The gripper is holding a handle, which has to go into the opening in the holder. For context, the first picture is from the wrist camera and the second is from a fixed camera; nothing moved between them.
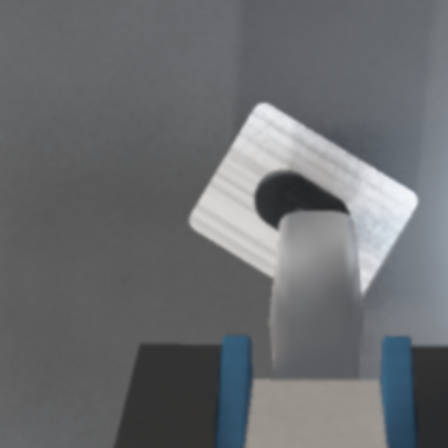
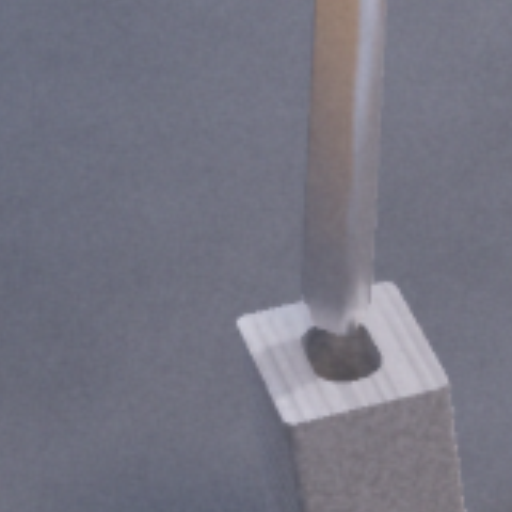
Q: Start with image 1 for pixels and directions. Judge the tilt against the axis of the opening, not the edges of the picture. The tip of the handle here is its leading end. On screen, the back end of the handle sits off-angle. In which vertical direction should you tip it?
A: Up

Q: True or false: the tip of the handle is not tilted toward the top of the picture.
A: False

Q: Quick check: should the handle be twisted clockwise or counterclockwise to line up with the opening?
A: clockwise

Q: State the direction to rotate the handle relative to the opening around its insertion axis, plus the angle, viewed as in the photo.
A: clockwise, 31°

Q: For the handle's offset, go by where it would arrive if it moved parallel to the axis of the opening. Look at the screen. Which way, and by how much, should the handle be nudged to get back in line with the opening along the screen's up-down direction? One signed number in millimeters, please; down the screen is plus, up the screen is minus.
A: -1.2 mm

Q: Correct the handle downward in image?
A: No

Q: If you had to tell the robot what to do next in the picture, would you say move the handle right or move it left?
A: I'd say move it left.

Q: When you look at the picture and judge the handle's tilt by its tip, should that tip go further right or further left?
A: The tip should go further right.

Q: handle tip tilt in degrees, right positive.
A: -3

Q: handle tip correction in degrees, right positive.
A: 3
